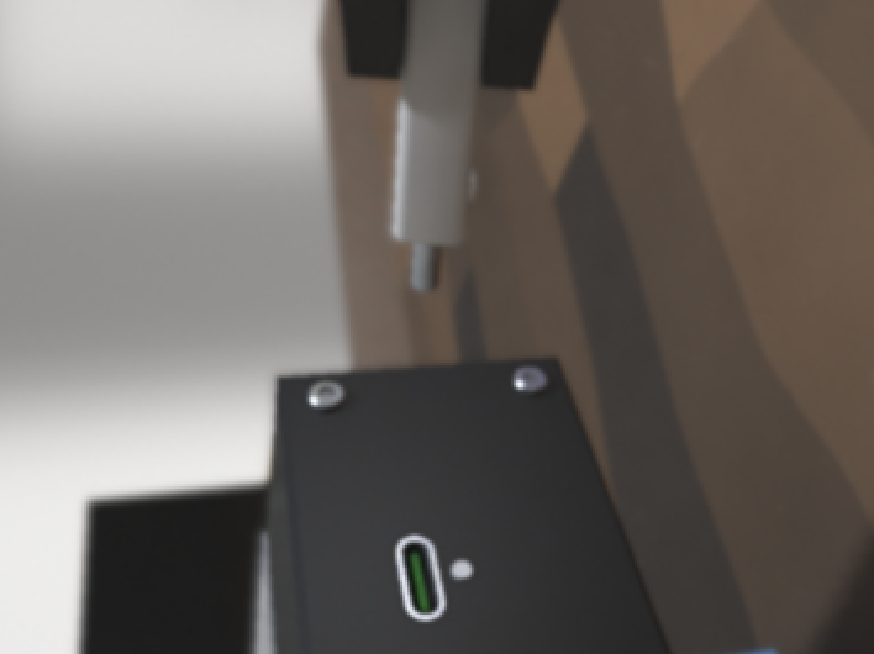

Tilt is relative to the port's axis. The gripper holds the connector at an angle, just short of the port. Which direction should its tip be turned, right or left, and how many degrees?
Left, 3.0 degrees
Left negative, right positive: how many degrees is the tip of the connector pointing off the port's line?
3.0°
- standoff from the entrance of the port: 36.8 mm
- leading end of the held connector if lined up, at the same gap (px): (467, 308)
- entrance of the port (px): (420, 577)
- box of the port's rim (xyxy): [400, 540, 440, 616]
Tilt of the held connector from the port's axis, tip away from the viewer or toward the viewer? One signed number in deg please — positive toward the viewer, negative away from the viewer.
-1.2
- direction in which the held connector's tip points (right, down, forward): [-0.11, 0.84, 0.54]
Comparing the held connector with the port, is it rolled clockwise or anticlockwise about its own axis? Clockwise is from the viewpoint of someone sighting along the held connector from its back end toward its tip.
clockwise
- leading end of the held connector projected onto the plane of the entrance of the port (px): (388, 529)
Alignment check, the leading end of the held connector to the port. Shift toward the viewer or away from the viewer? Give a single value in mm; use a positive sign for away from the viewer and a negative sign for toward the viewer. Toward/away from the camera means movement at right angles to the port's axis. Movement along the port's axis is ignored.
-5.2
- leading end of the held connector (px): (427, 262)
